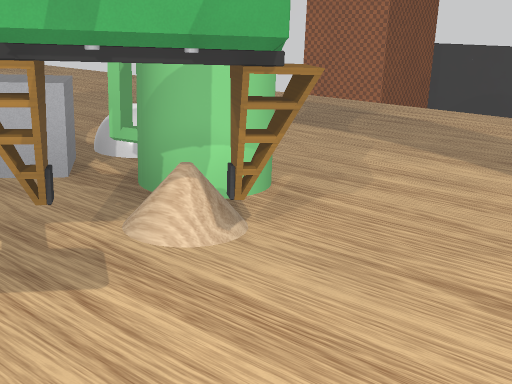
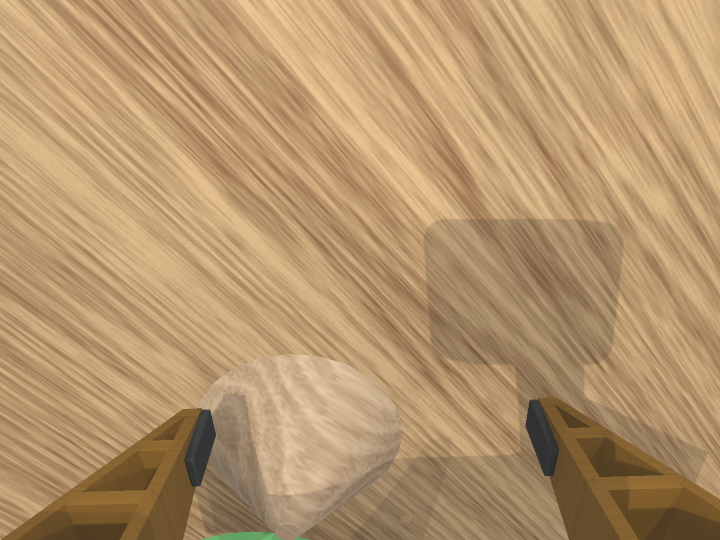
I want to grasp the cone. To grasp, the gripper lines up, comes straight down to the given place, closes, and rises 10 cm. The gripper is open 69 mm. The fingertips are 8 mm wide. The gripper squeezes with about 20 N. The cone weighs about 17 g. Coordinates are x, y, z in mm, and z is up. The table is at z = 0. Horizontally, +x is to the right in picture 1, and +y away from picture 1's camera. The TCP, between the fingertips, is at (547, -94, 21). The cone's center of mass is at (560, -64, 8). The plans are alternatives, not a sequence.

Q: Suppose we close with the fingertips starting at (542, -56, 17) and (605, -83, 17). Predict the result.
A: It slips out of the fingers as they lift.

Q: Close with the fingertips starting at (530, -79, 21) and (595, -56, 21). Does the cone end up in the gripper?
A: No.

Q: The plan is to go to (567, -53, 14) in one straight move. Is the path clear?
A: Yes

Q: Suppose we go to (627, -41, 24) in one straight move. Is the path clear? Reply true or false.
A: false
